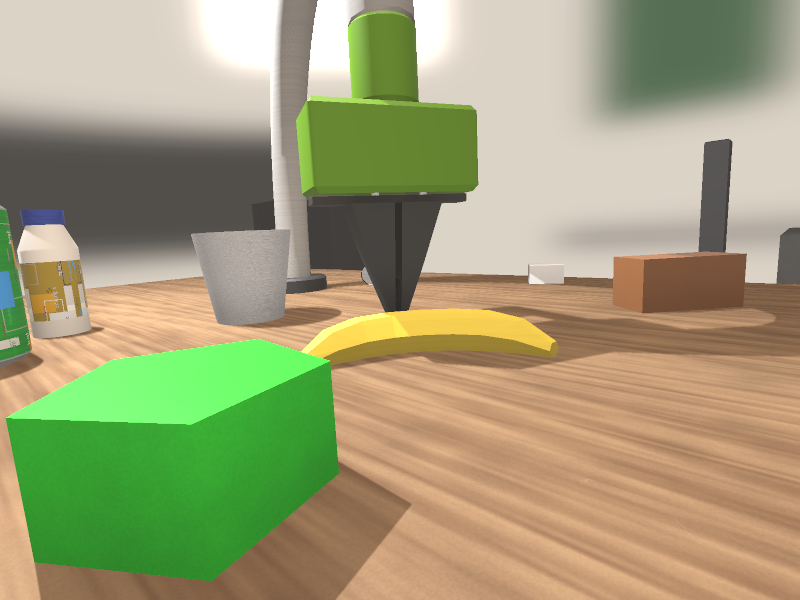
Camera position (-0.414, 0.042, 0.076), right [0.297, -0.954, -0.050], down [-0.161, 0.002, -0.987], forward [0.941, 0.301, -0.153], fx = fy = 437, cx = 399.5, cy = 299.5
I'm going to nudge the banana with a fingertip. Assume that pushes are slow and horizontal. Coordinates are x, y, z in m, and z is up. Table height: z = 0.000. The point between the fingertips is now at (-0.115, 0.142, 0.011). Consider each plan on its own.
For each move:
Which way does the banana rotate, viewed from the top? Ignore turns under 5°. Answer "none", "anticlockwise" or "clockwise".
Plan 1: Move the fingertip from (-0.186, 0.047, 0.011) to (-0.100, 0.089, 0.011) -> anticlockwise
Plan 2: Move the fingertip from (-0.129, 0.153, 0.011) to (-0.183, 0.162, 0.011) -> anticlockwise
